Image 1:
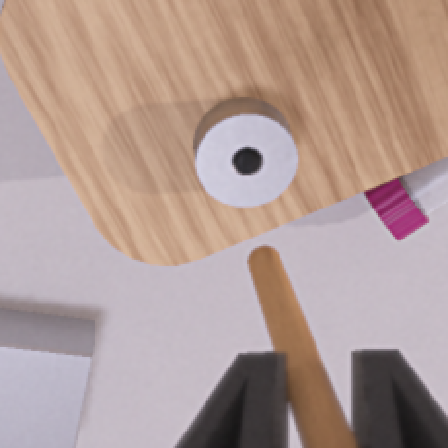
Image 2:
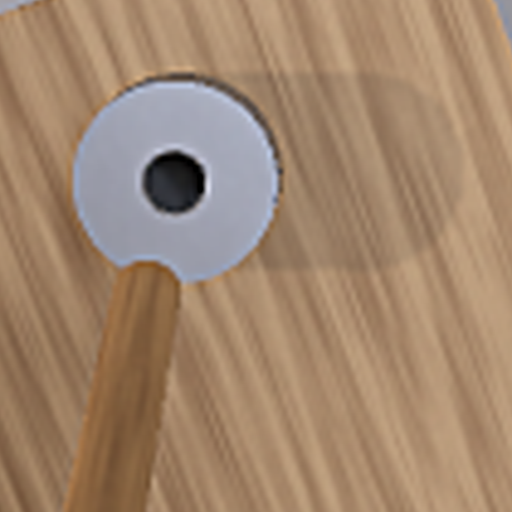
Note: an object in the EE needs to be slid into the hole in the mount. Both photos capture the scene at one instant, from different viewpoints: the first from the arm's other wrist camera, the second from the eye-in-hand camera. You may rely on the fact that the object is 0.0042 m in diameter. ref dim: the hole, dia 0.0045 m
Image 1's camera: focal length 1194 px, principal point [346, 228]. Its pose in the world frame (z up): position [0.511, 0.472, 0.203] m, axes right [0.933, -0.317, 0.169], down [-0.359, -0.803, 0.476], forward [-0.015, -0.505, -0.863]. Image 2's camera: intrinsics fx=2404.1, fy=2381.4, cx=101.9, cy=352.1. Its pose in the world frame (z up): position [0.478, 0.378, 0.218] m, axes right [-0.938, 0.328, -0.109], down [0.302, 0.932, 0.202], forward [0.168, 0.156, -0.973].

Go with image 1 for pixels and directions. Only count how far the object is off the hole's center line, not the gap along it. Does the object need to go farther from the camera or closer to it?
Farther from the camera, by 2.3 mm.
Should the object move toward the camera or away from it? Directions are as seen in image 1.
away
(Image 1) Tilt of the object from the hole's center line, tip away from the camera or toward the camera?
Away
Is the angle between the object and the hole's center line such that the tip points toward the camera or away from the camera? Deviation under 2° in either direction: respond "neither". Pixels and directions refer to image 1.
Away
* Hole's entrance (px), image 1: [247, 161]
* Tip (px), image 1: [264, 261]
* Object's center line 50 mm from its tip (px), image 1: [319, 419]
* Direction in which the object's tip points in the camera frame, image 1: [-0.16, -0.24, 0.96]
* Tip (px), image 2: [147, 290]
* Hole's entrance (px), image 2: [174, 183]
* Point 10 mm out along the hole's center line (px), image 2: [163, 202]
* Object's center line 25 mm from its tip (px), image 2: [107, 496]
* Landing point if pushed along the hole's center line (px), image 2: [188, 212]
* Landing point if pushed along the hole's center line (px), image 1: [239, 149]
